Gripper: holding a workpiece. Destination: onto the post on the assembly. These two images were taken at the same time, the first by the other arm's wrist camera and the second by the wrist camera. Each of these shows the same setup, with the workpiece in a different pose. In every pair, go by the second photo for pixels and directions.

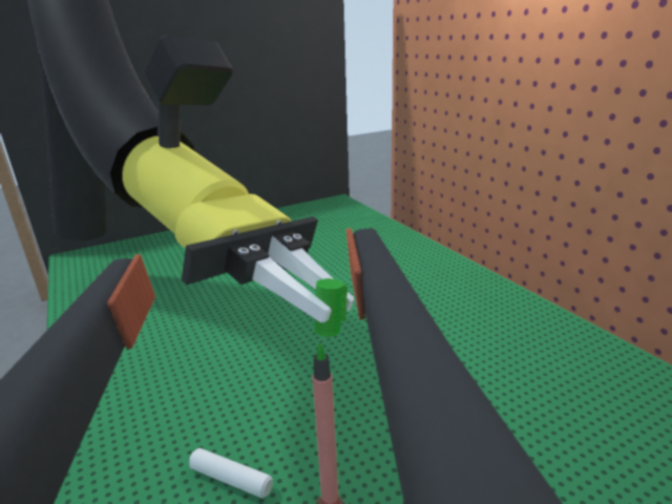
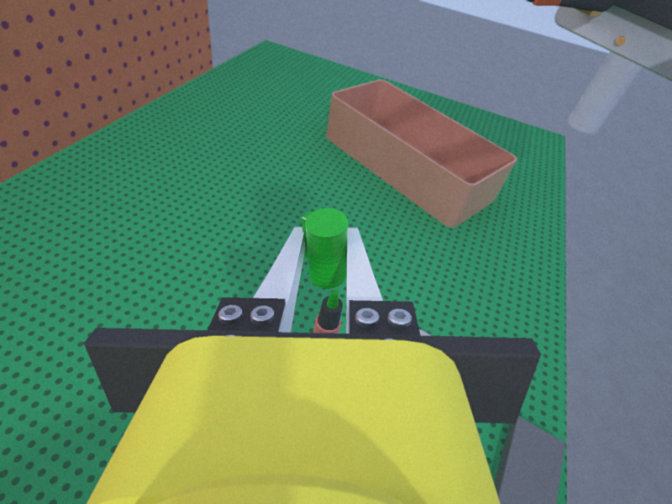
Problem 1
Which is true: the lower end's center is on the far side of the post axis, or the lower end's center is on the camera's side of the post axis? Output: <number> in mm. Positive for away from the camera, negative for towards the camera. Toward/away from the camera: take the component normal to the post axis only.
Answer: 1.4
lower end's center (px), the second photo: [327, 274]
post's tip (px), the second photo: [335, 292]

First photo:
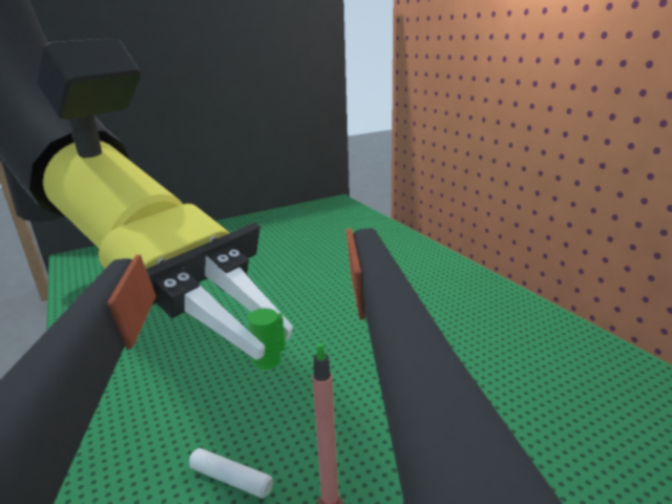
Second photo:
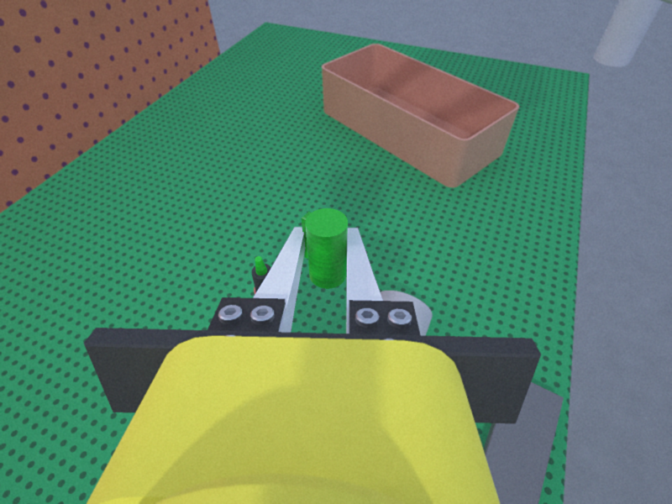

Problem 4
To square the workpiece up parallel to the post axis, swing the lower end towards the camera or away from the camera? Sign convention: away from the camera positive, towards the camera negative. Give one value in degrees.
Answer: 3

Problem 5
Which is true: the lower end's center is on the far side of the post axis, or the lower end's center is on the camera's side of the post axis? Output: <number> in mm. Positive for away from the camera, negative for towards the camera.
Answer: -17.0
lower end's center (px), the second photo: [327, 274]
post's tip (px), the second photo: [258, 258]

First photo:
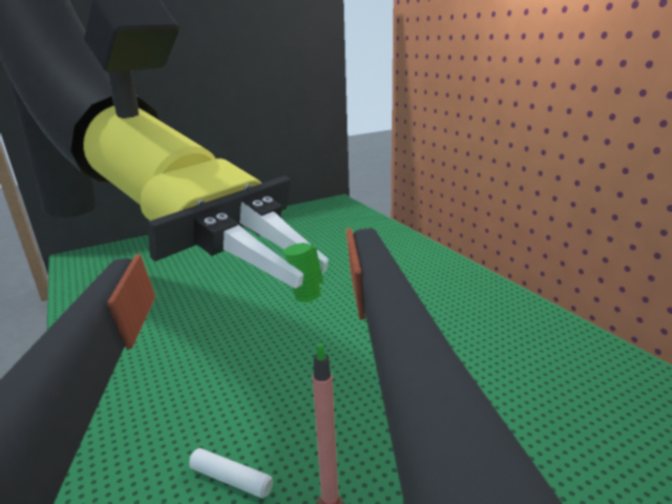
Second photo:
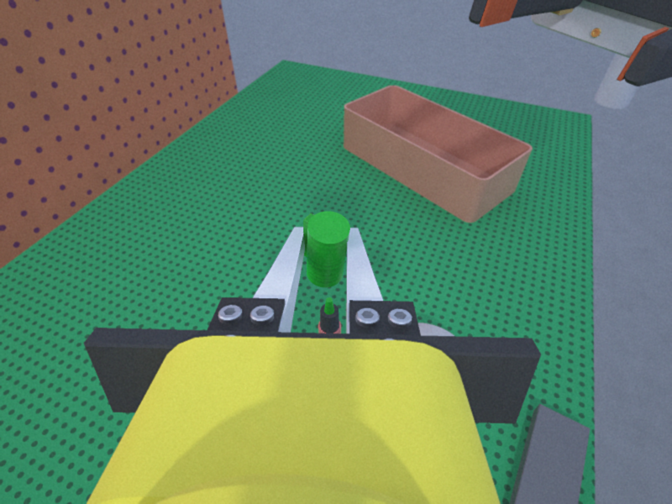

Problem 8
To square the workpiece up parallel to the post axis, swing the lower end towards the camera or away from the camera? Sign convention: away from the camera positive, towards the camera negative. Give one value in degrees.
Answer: -7

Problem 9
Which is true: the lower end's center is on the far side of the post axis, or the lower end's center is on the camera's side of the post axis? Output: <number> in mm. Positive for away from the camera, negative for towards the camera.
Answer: -7.6
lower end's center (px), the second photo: [324, 272]
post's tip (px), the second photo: [329, 299]

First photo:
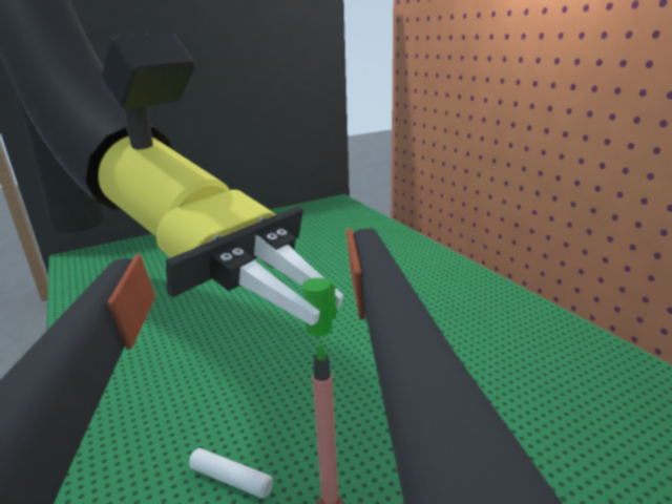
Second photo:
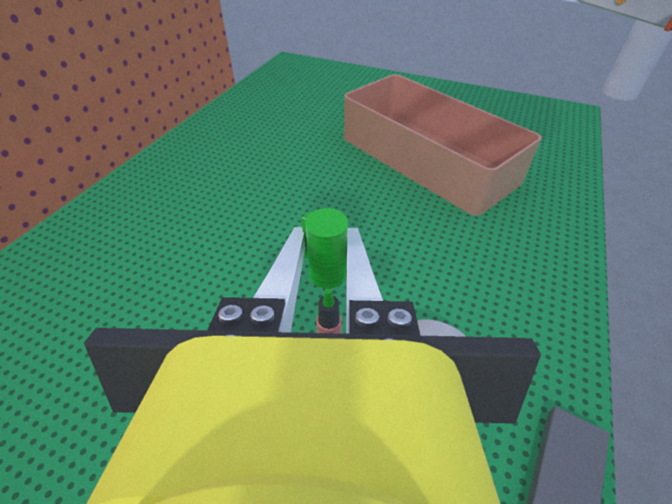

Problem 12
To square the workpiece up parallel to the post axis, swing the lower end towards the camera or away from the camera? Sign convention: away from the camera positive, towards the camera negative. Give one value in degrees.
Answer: 0

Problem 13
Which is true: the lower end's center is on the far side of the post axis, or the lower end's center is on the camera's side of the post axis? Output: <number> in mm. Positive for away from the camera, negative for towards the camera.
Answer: 0.0
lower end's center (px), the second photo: [327, 274]
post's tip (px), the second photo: [328, 290]

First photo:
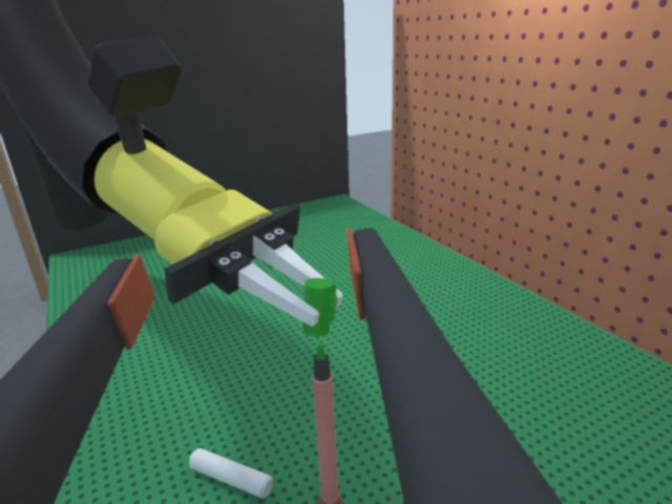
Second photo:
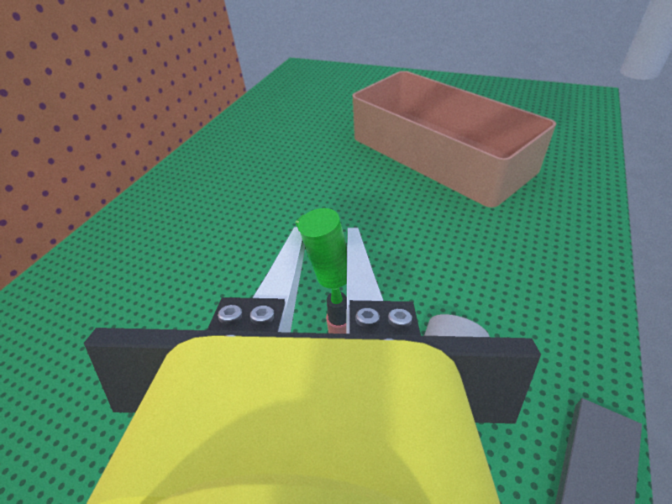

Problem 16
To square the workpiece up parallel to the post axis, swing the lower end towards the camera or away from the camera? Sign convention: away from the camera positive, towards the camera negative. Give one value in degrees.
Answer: 1

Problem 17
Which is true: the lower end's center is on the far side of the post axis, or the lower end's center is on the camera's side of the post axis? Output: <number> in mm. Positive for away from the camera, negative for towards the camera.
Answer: -1.5
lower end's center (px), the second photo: [335, 274]
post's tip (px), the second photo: [335, 287]

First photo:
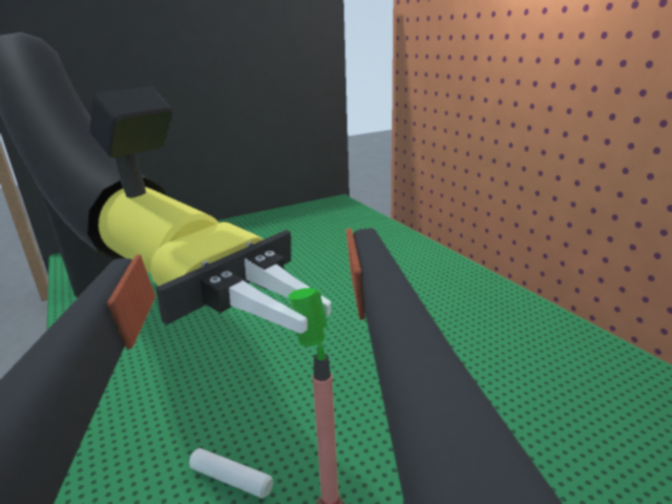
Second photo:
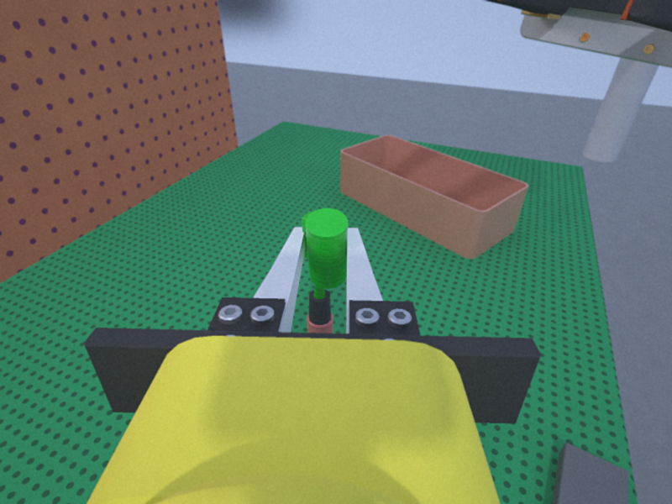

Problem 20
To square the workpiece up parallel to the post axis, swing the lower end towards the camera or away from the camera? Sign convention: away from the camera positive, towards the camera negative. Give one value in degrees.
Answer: -11

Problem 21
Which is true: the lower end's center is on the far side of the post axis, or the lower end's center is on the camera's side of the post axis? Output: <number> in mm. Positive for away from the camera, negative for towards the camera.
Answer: -2.5
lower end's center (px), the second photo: [327, 274]
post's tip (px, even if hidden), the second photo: [319, 279]
